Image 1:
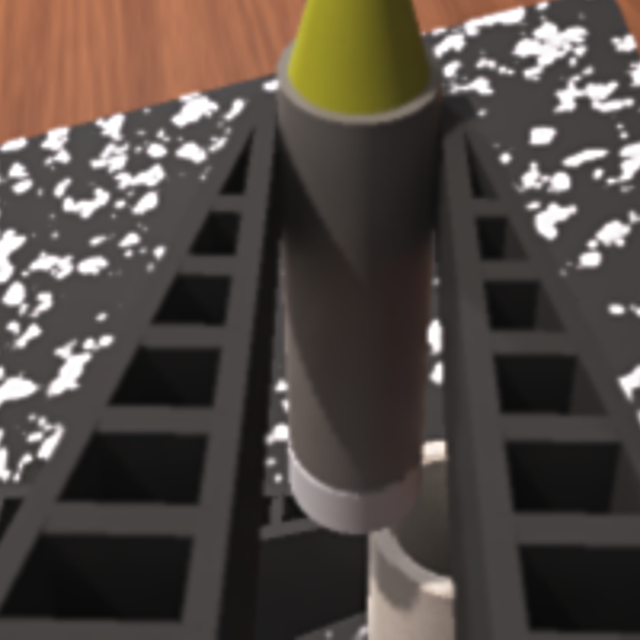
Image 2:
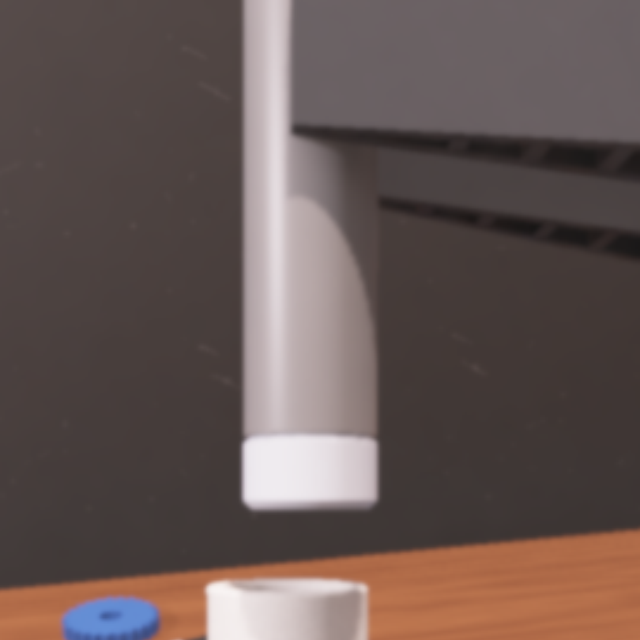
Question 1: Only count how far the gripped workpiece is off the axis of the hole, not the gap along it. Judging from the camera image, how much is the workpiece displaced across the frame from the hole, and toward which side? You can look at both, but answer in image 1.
14.0 mm toward the left

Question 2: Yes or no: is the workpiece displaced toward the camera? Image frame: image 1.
Yes

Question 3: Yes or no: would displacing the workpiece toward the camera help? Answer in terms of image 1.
No
